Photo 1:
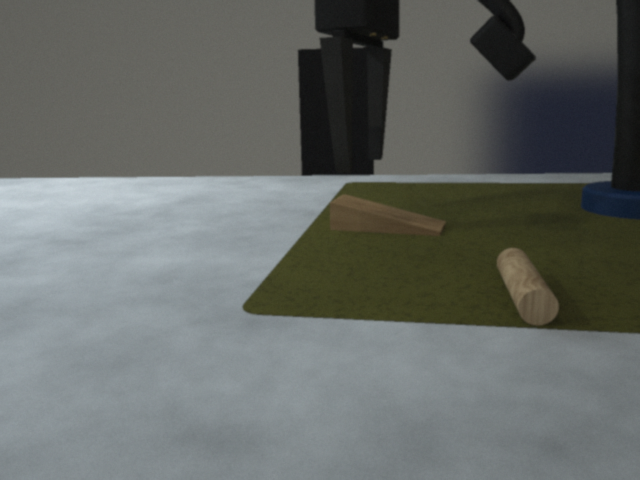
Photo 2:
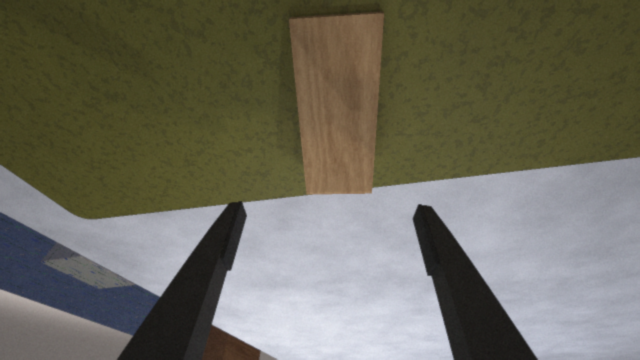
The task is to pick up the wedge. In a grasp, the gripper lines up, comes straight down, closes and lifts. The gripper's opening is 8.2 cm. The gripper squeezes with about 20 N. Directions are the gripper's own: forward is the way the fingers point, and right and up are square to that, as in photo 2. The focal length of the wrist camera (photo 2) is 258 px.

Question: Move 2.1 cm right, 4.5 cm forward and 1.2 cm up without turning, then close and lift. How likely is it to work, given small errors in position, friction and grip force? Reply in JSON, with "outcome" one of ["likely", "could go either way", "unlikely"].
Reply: {"outcome": "likely"}

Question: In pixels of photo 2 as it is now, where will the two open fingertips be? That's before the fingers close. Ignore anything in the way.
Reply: (295, 133) and (440, 134)

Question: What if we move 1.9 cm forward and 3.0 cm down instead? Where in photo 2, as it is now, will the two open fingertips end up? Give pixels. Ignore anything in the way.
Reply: (263, 214) and (395, 216)

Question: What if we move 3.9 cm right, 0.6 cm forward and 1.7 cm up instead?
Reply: (324, 175) and (510, 177)
